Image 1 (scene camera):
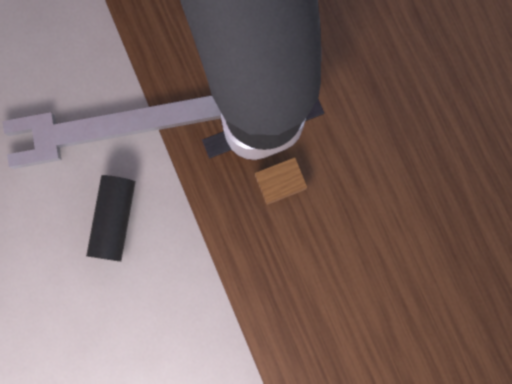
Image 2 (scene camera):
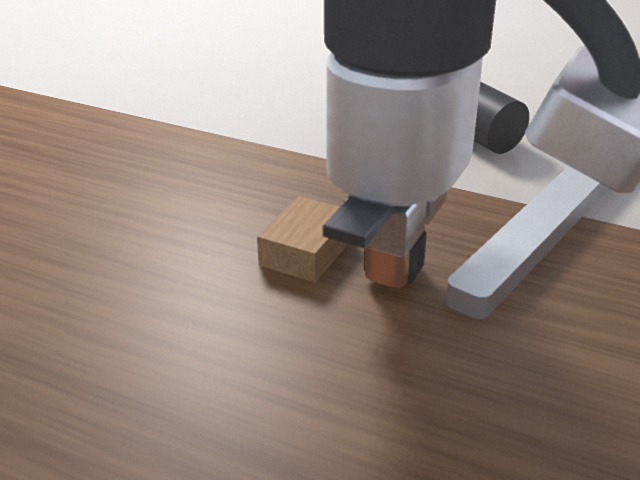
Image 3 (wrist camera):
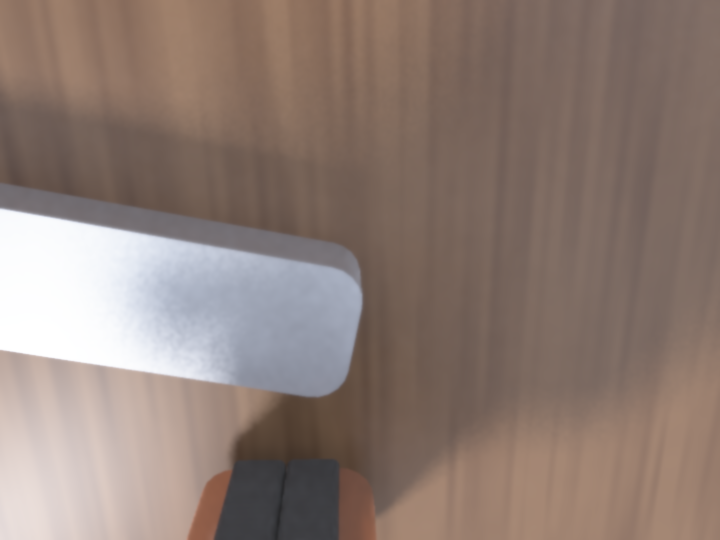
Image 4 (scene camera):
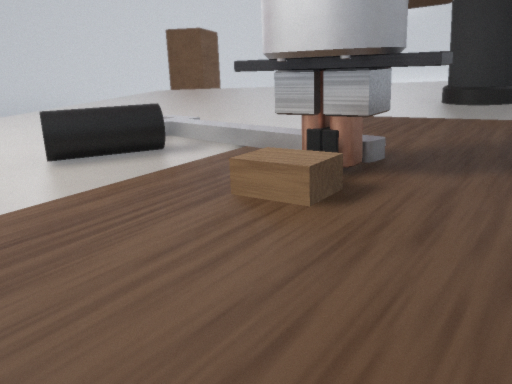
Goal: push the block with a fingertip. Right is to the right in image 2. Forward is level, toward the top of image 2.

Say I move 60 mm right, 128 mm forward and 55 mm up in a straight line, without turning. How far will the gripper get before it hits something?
All the way
